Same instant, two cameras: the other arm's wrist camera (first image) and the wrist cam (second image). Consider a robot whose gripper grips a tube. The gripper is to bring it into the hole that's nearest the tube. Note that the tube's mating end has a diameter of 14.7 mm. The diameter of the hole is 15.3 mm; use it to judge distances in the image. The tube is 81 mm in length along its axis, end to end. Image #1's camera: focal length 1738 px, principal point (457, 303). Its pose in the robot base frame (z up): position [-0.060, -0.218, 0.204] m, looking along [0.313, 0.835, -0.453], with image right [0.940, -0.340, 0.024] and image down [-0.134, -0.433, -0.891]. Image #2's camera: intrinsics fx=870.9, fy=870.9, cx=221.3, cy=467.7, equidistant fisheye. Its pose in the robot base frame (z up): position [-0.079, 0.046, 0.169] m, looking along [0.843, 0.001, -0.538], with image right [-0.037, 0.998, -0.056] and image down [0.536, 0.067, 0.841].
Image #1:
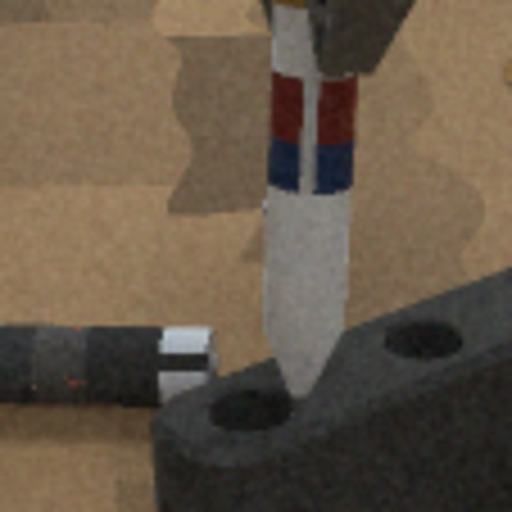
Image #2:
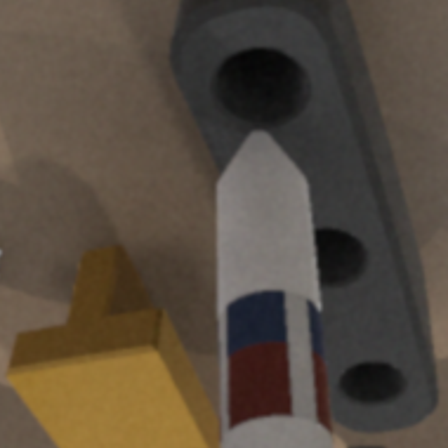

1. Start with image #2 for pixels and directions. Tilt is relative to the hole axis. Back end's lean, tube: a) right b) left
a
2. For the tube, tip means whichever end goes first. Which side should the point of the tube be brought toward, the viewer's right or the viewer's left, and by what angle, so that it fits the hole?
The viewer's right, 4°
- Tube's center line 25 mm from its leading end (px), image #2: (265, 244)
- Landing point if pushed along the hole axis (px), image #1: (299, 398)
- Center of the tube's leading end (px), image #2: (258, 138)
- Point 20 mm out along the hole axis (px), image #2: (257, 159)
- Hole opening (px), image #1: (249, 407)
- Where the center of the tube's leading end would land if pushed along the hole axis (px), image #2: (259, 134)
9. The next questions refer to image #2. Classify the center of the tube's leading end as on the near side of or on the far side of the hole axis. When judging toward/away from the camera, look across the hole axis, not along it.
Far side
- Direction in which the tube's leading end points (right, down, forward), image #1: [-0.08, 0.93, 0.36]
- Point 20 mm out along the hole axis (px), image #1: (245, 308)
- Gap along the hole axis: 1.3 mm
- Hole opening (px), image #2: (260, 88)
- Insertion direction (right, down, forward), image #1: [-0.02, 0.89, 0.45]
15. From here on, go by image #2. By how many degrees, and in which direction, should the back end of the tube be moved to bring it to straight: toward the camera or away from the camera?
5°, toward the camera
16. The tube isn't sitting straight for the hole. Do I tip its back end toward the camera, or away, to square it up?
Toward
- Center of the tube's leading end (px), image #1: (299, 392)
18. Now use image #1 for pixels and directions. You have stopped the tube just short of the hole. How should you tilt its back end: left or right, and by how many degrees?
Left, 4°
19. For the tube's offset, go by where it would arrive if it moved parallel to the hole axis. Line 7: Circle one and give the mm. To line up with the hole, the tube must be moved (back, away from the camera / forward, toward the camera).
Forward, toward the camera, 2.6 mm
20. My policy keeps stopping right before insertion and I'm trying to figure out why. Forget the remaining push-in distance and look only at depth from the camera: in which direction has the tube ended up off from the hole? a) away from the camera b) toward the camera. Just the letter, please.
a
